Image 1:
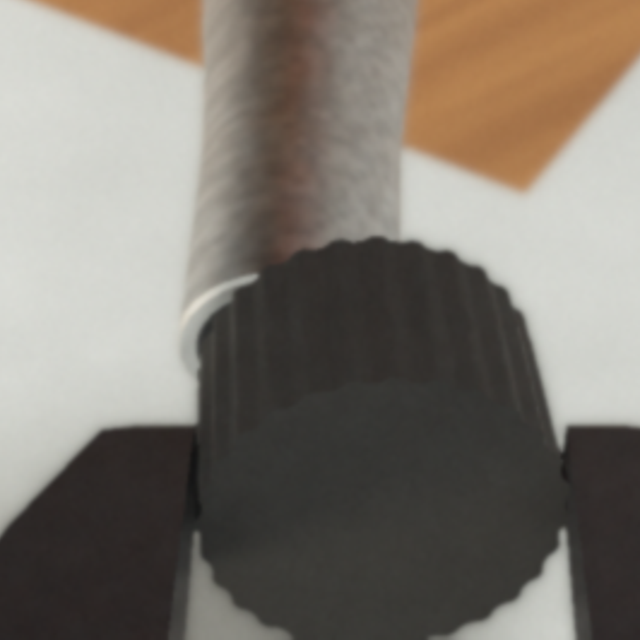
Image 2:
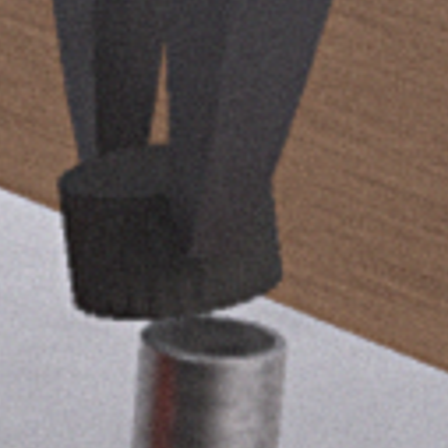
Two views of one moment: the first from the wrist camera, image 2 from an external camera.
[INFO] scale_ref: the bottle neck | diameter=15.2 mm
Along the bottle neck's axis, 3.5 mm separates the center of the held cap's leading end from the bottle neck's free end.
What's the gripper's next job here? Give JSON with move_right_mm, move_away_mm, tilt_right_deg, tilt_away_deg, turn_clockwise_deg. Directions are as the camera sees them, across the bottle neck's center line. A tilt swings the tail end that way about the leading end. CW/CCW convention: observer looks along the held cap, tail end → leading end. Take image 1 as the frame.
{"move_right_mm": -5.2, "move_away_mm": 2.5, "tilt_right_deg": -5, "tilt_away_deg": 10, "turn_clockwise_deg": 0}
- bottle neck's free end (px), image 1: (288, 351)
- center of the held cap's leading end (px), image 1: (366, 372)
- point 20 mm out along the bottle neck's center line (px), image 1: (271, 623)
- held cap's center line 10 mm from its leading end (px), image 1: (380, 485)
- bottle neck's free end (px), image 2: (214, 336)
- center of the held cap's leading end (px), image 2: (177, 288)
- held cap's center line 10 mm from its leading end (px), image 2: (165, 195)
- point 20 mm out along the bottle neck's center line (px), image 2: (230, 147)
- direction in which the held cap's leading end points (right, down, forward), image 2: [0.15, 0.93, 0.33]
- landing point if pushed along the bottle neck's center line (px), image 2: (175, 321)
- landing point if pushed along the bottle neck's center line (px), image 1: (367, 329)
